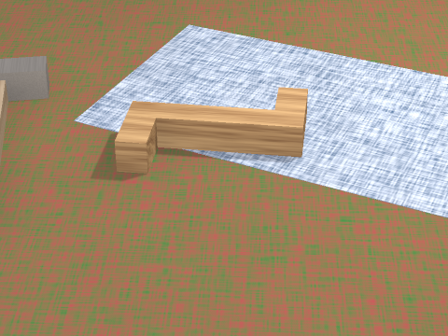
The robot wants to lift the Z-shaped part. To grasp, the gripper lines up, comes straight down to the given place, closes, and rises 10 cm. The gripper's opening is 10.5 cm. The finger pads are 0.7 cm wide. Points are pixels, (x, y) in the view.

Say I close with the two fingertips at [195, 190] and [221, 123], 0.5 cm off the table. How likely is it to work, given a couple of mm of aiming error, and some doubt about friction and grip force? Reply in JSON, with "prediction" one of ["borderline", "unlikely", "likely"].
{"prediction": "likely"}
